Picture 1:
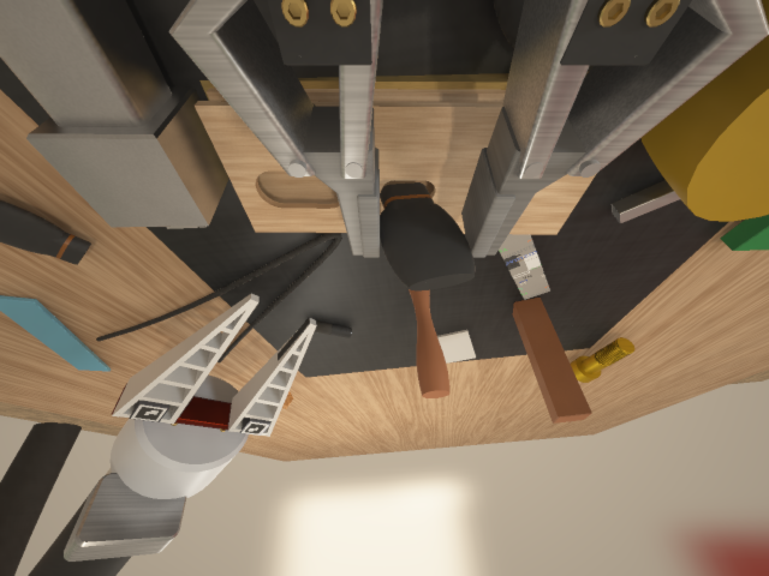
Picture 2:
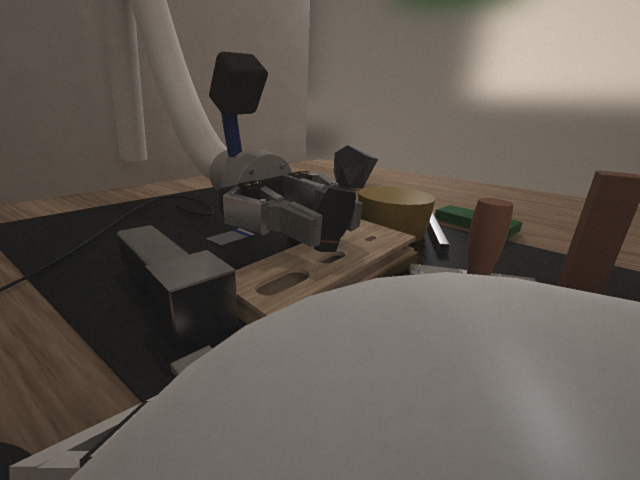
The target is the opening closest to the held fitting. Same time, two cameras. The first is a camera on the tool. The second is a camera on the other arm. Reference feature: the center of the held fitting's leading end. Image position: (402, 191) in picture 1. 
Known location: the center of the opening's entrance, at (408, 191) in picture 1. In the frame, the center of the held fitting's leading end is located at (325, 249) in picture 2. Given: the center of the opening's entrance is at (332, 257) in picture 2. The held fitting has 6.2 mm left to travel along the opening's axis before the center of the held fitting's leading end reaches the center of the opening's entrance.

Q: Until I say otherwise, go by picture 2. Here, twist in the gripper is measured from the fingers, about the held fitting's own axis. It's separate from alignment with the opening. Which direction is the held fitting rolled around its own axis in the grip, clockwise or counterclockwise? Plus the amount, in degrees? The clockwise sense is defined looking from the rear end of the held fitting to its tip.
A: clockwise, 8.8°
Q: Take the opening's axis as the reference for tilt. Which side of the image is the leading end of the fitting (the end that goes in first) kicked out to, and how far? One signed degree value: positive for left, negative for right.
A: 15.5°
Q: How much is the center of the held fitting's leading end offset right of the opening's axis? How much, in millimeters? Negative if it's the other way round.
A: -5.6
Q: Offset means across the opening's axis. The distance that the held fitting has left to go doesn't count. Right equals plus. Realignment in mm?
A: 5.6 mm
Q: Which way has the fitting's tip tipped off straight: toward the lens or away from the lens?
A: Toward the lens, by 7.9°.
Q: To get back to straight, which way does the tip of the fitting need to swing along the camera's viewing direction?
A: Away from the camera
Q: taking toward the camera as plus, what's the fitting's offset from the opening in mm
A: -1.0 mm
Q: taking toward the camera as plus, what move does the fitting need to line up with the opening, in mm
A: +1.0 mm
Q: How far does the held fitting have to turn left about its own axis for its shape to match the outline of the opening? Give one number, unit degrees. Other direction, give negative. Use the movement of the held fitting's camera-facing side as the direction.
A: -7.9
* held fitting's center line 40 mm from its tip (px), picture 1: (434, 263)
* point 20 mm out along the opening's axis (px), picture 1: (410, 220)
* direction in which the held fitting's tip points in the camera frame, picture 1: [-0.27, -0.84, 0.48]
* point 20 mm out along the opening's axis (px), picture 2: (332, 233)
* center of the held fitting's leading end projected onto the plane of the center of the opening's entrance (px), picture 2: (325, 256)
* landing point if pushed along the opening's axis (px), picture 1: (402, 182)
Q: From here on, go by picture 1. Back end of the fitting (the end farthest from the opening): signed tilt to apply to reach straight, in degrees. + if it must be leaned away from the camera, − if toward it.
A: -7.8°
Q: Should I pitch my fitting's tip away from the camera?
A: Yes.
